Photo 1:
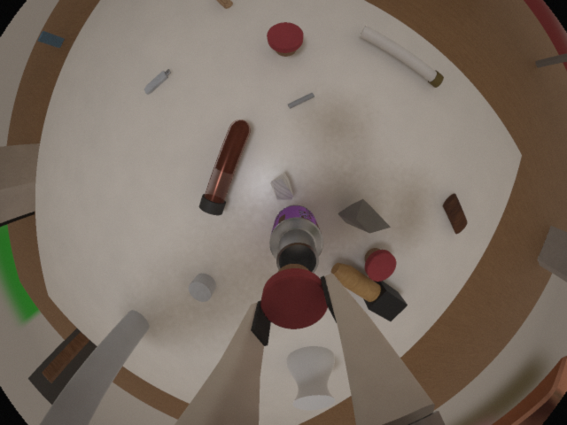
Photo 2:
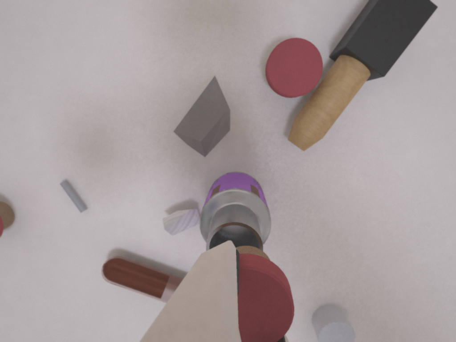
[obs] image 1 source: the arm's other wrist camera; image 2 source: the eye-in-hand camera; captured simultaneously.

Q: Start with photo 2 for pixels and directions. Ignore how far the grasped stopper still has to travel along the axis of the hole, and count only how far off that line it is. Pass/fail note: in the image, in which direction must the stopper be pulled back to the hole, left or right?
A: Left
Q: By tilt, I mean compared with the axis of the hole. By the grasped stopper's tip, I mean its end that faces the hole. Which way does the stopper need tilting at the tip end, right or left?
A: Left
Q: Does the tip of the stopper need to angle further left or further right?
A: Further left
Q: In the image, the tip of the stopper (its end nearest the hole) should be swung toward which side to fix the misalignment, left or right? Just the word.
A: left
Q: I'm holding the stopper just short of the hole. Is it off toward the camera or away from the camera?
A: It's off away from the camera.
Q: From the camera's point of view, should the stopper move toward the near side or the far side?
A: Toward the near side.
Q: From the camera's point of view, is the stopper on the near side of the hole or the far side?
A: The far side.
